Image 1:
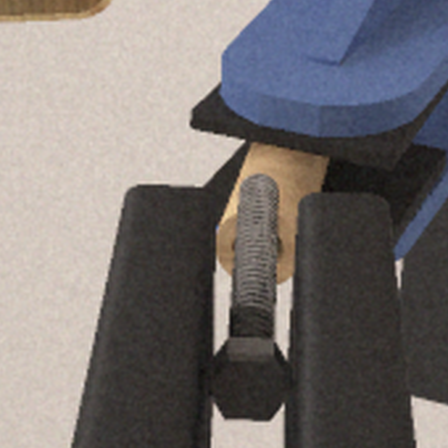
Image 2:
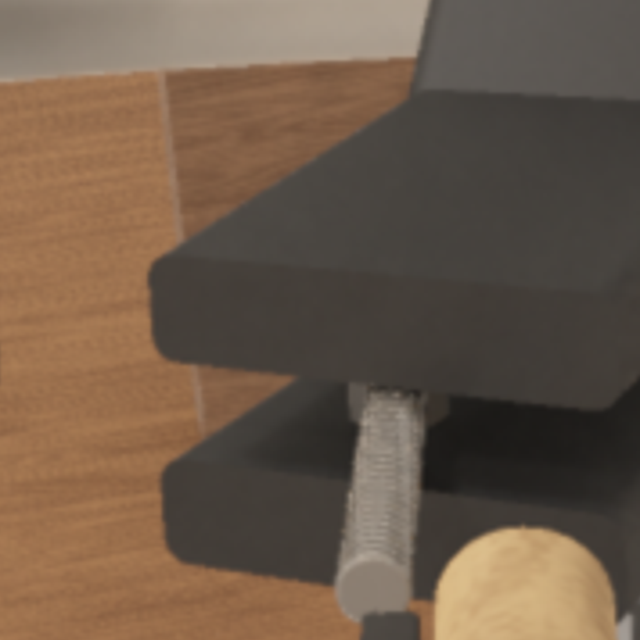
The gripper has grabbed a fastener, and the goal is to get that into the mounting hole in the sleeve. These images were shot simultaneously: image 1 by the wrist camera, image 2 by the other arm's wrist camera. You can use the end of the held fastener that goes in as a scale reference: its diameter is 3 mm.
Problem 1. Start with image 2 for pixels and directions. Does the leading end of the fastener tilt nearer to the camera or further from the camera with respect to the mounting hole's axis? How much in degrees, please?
nearer, 8.0°
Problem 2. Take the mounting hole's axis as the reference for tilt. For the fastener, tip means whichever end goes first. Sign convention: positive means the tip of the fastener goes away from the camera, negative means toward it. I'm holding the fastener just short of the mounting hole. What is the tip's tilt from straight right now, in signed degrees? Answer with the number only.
-8.0
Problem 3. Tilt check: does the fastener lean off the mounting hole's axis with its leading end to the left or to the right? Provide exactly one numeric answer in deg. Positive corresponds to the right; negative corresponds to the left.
-0.7
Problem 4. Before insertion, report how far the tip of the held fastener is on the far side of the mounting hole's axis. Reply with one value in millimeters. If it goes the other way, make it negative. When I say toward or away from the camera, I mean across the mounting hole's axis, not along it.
0.4
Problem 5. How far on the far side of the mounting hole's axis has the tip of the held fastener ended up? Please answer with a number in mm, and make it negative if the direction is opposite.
0.4
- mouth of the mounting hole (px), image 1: (258, 248)
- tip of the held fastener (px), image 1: (259, 189)
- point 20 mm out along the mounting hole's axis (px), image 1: (206, 403)
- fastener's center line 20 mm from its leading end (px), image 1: (251, 342)
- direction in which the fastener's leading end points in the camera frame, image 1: [0.01, -0.37, 0.93]
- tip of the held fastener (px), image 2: (372, 592)
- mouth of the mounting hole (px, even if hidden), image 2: (524, 606)
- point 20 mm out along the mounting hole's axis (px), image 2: (514, 365)
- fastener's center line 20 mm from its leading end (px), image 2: (394, 412)
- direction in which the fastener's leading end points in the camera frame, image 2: [-0.02, 0.14, -0.99]
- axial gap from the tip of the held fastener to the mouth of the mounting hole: 1.5 mm
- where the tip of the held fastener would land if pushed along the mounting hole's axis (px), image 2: (371, 613)
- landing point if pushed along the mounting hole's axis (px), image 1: (262, 180)
